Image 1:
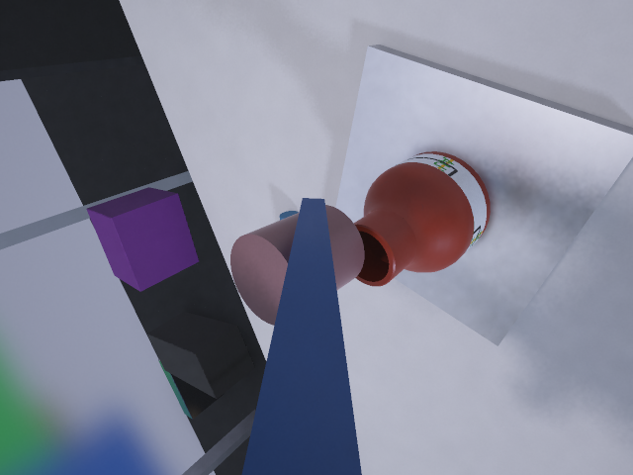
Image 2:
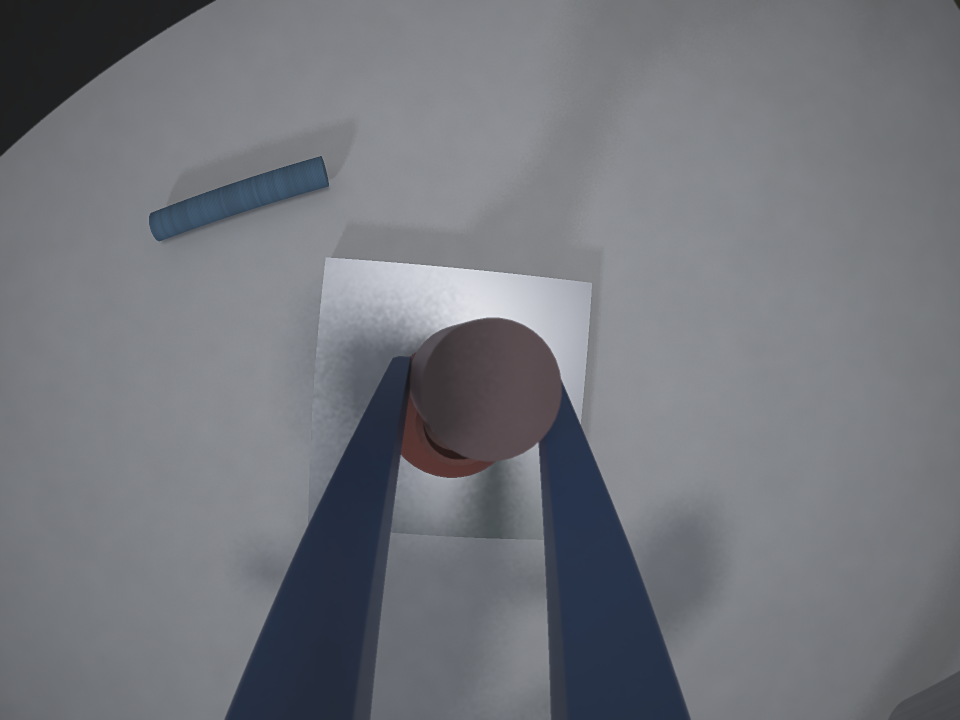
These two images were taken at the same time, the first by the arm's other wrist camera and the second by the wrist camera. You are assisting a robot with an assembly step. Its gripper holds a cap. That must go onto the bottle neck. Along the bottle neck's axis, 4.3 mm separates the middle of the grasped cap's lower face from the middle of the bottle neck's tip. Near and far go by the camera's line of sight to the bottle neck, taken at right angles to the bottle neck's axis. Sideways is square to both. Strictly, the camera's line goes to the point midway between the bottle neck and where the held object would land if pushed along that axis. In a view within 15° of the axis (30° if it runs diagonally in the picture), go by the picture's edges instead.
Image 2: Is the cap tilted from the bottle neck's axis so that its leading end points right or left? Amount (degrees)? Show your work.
Leading end at (464, 380)
30 mm back along its center line: (491, 389)
If it were straight, that would be at (476, 388)
The difference has a component of 14.9 px right
At about 5.0 px/mm, that's 14.9 / 5.0 = 3.0 mm
Its tail end leans asin(3.0 / 30) = 6° that way, so its leading end points left
=> 6° left

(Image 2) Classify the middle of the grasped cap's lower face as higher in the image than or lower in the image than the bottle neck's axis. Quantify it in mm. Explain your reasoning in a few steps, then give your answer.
Leading end at (464, 380), bottle neck at (459, 424)
Gap along the axis ≈ 4.3 mm
Pushed straight on, it lands at (463, 379)
Its miss has a component of 44.4 px up in the image
Scale that way ≈ 3.79 px/mm
Offset = 44.4 / 3.79 = 11.7 mm
=> 11.7 mm higher

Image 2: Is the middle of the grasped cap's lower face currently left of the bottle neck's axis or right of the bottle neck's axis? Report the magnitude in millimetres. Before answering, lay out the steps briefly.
Leading end at (464, 380), bottle neck at (459, 424)
Gap along the axis ≈ 4.3 mm
Pushed straight on, it lands at (463, 379)
Its miss has a component of 3.8 px right
Scale that way ≈ 3.8 px/mm
Offset = 3.8 / 3.8 = 1.0 mm
=> 1.0 mm right
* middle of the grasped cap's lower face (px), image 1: (330, 244)
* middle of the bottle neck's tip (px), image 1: (364, 256)
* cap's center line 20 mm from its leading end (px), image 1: (290, 266)
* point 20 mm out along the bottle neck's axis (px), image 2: (465, 435)
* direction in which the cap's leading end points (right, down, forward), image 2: [-0.21, -0.02, 0.98]
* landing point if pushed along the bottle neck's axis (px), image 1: (338, 239)

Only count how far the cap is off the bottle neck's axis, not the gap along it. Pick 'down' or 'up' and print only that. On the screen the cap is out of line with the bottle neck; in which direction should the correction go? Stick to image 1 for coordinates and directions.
down
